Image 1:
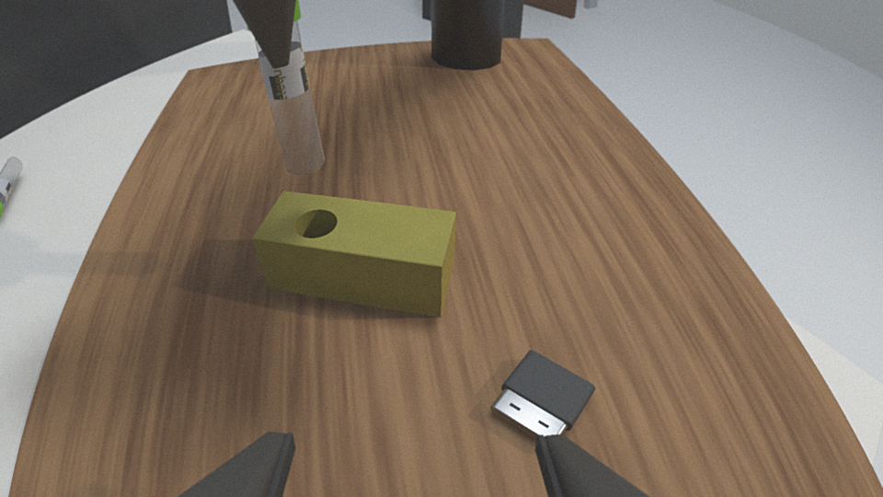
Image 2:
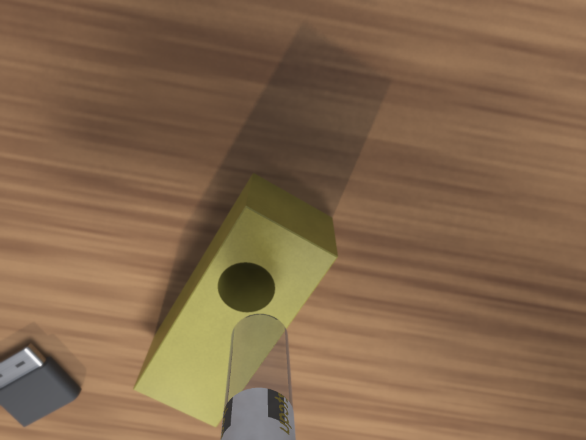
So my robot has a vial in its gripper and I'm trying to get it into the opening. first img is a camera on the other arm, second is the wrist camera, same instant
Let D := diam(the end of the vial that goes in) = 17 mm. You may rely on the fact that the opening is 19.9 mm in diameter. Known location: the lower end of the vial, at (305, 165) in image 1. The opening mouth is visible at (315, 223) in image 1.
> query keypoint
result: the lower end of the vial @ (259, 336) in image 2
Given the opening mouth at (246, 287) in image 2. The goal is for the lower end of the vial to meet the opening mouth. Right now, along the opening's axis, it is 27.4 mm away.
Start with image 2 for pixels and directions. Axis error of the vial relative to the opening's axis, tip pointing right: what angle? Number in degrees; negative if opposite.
-3
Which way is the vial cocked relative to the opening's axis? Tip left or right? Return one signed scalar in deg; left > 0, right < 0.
3
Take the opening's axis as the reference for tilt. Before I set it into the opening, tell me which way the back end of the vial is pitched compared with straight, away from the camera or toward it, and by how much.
Toward the camera by 3°
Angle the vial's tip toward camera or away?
toward
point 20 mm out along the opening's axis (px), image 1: (308, 188)
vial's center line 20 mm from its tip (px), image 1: (296, 124)
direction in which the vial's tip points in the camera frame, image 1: [0.05, 0.75, 0.66]
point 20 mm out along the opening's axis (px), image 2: (240, 320)
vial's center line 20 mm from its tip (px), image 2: (259, 378)
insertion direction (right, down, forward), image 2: [0.01, -0.40, 0.92]
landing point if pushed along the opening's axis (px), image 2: (264, 290)
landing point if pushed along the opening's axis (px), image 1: (315, 214)
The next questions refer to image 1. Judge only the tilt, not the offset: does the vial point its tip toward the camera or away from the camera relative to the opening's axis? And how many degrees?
3 deg toward
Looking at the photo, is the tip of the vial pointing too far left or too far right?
It's pointing too far right.
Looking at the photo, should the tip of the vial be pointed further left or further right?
It should be pointed further left.
